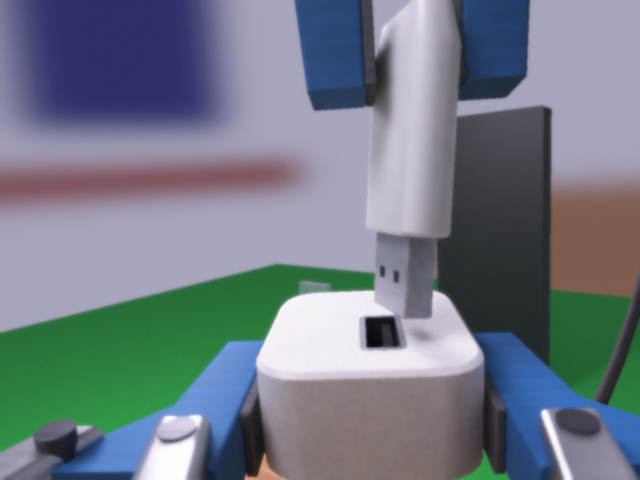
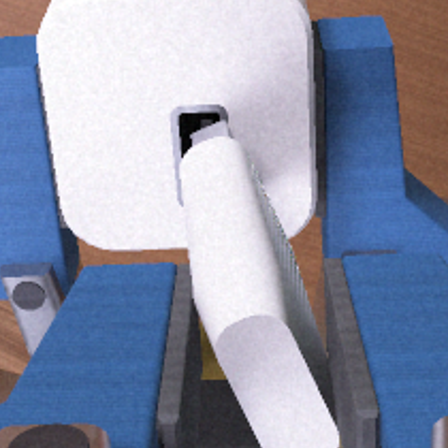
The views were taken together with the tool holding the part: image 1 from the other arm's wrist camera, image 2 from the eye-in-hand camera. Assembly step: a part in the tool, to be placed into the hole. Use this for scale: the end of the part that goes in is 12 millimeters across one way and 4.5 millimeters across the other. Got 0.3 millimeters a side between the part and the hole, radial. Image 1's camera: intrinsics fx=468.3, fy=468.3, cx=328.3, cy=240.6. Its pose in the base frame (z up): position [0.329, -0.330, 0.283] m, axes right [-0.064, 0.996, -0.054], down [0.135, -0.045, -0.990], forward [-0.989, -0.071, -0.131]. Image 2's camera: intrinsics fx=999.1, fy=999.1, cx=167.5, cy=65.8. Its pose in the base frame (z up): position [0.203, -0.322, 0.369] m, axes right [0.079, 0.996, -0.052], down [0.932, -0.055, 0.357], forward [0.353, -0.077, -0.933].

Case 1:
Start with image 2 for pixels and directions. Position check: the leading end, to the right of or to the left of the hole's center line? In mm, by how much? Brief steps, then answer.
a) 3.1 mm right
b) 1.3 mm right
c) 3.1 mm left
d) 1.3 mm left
Leading end at [227, 168], hole at [202, 157]
Gap along the axis ≈ 3.3 mm
Pushed straight in, it lands at [227, 155]
Its miss has a component of 25.6 px right
Scale that way ≈ 8.21 px/mm
Offset = 25.6 / 8.21 = 3.1 mm
So: a
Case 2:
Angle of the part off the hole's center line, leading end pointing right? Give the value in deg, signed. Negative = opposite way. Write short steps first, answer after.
Leading end at [227, 168]
30 mm back along its center line: [256, 299]
If it were straight, that would be at [228, 335]
The difference has a component of 26.9 px right
At about 11.04 px/mm, that's 26.9 / 11.04 = 2.4 mm
Its rear end leans asin(2.4 / 30) = 5° that way, so its leading end points left
So: -5
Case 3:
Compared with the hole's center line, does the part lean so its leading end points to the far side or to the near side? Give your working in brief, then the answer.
If it were straight, the part would be seen about 30° from end-on
It's seen about 23° from end-on
Its rear end leans 30 - 23 = 7° to the near side, so its leading end points to the far side
So: Far side
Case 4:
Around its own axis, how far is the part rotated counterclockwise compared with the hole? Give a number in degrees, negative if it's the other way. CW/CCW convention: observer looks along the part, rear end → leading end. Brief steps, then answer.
Across its leading end, its midline runs from [210, 176] to [245, 161]
Matched to the hole, that would run from [208, 170] to [246, 167]
So it's rolled about 20° counterclockwise
So: 20
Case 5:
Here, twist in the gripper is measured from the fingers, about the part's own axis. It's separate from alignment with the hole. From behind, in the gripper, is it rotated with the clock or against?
against
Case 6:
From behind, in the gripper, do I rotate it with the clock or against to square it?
with
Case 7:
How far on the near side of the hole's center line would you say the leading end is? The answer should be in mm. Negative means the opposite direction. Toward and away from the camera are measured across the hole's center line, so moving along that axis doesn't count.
0.4
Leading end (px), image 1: [400, 310]
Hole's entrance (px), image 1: [381, 331]
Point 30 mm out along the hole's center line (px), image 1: [373, 136]
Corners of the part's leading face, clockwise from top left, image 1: [373, 302], [397, 301], [432, 319], [404, 320]
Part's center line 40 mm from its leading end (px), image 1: [413, 46]
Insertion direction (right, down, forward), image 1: [0.06, 0.98, 0.19]
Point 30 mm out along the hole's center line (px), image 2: [195, 315]
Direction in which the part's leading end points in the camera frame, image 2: [-0.03, -0.29, 0.96]
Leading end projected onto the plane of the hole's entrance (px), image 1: [401, 330]
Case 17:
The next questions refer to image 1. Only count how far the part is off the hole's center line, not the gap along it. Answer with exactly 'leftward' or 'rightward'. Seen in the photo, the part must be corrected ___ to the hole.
leftward
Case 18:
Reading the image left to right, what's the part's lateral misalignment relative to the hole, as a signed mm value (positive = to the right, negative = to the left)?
+3.1 mm
